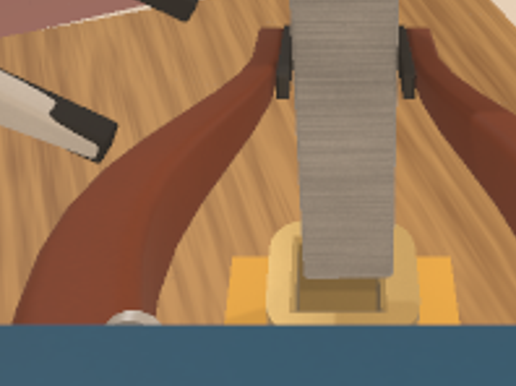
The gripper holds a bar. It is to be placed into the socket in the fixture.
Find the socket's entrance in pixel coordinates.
[338, 272]
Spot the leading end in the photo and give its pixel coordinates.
[347, 244]
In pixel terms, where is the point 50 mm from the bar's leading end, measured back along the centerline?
[345, 66]
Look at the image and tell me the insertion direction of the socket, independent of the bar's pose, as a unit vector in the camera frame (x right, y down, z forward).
[0.00, 0.83, 0.56]
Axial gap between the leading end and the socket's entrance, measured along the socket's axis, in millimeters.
16 mm
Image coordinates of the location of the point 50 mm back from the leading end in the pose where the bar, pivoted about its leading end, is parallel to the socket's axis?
[349, 75]
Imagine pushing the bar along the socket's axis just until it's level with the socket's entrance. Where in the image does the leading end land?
[347, 289]
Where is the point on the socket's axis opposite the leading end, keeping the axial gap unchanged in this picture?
[338, 227]
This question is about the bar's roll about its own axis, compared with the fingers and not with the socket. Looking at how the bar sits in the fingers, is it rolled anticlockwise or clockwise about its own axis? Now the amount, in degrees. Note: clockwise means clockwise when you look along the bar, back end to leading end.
0 deg
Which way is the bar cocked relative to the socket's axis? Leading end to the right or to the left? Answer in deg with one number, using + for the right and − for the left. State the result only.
1
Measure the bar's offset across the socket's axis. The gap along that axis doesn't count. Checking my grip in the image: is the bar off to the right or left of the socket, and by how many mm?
Right, 2 mm
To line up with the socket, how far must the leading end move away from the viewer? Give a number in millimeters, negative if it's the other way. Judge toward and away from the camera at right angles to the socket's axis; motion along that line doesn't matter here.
5
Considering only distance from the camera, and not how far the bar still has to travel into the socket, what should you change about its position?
Move it farther from the camera
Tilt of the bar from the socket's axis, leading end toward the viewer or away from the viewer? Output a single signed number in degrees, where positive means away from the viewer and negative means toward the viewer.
-3
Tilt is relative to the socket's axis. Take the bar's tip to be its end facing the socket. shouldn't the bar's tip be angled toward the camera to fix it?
no
